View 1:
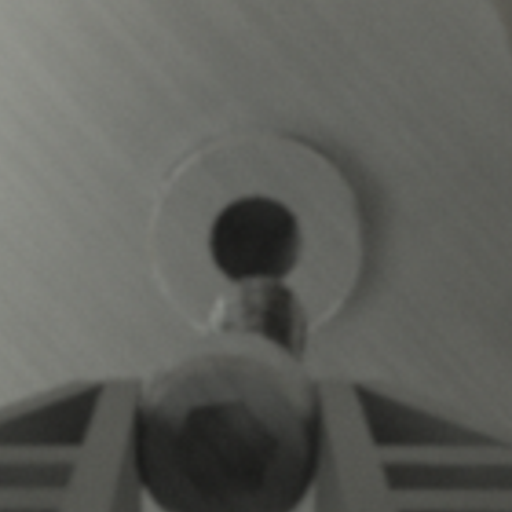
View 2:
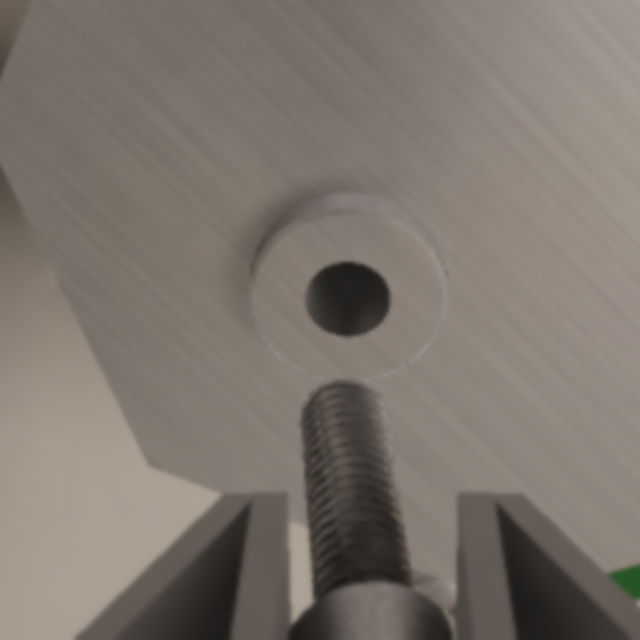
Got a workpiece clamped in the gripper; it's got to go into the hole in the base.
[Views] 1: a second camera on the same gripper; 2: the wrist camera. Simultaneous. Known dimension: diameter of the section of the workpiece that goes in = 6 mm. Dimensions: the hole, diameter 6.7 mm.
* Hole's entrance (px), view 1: [256, 241]
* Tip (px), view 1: [260, 321]
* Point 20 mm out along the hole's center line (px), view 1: [261, 332]
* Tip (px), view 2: [343, 411]
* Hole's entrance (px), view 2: [347, 299]
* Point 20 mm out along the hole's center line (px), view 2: [342, 463]
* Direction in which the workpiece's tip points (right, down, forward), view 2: [-0.09, -0.39, 0.92]
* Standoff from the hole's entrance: 16 mm
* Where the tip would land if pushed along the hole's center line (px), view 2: [347, 290]
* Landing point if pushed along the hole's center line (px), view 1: [256, 252]

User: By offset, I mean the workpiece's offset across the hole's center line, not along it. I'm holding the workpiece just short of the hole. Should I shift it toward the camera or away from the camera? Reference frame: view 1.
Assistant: I should shift it toward the camera.

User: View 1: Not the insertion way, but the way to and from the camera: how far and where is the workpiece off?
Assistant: 1 mm too far from the camera

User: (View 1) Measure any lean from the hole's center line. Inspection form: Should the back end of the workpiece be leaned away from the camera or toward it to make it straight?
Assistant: The back end should be leaned 3.9° away from the camera.

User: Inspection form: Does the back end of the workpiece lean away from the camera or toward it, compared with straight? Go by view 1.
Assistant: The back end leans 3.9° toward the camera.

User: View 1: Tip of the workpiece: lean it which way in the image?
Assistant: Left

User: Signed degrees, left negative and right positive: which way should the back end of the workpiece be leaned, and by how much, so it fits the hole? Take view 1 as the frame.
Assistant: +5.0°

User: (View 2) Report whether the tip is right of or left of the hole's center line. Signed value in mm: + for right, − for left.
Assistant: 0
